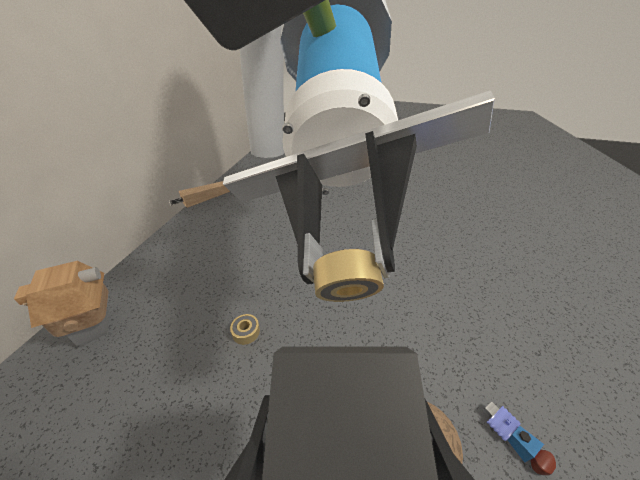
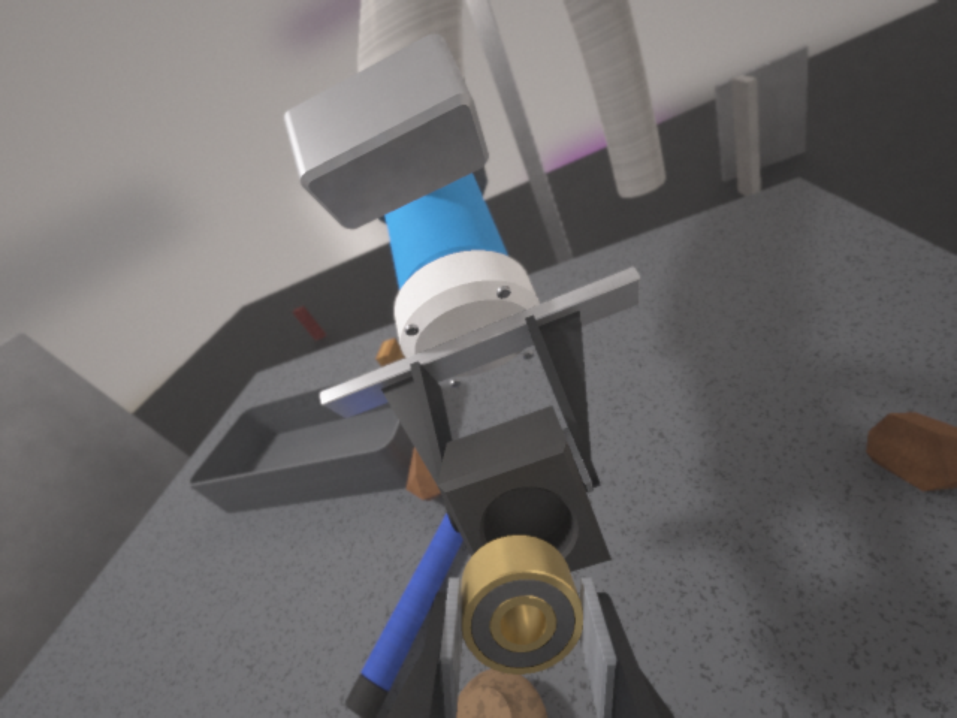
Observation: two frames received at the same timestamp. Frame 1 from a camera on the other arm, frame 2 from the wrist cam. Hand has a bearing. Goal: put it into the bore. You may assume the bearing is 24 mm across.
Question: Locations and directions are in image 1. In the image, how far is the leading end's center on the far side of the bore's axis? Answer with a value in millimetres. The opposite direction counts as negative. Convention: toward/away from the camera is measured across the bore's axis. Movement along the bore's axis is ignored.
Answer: -3.6
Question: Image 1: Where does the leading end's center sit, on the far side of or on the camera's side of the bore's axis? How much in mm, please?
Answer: Camera's side, 3.6 mm
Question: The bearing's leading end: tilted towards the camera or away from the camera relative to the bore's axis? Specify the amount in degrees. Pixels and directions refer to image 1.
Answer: Away, 1 degree
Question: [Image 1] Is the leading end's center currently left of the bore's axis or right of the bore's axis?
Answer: Right
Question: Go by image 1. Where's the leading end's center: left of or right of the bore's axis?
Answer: Right
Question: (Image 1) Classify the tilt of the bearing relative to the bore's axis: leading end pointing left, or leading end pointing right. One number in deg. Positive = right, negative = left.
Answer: 5
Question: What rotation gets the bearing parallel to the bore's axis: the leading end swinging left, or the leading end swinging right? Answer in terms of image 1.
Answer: Left
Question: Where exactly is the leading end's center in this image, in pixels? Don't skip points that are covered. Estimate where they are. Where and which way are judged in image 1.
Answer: (349, 291)
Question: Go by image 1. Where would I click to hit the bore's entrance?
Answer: (340, 356)
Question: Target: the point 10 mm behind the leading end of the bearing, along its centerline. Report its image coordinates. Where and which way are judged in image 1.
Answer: (345, 265)
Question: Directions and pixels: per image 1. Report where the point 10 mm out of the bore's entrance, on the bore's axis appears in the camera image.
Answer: (339, 324)
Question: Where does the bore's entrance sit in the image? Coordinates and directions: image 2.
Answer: (528, 530)
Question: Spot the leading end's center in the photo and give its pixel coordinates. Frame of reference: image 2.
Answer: (516, 584)
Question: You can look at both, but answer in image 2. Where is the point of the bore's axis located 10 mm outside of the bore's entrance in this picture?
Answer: (532, 557)
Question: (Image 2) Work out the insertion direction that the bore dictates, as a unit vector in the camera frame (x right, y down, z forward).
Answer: [0.03, -0.25, 0.97]
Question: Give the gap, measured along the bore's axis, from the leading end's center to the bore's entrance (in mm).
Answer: 20.6 mm
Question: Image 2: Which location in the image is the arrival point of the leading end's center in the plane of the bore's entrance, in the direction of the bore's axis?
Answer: (511, 523)
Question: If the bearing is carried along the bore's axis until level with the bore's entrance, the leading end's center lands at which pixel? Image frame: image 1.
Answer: (352, 354)
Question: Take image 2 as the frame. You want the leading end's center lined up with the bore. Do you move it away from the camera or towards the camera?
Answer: Away
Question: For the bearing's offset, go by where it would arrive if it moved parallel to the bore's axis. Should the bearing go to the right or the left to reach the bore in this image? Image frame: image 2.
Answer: The right
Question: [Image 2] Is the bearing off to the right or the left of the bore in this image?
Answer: The left
